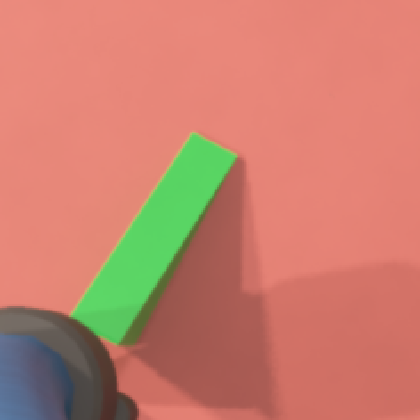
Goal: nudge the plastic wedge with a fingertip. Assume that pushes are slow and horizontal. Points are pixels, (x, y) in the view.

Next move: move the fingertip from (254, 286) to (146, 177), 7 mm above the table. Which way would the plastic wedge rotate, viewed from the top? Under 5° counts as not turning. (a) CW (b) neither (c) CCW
c
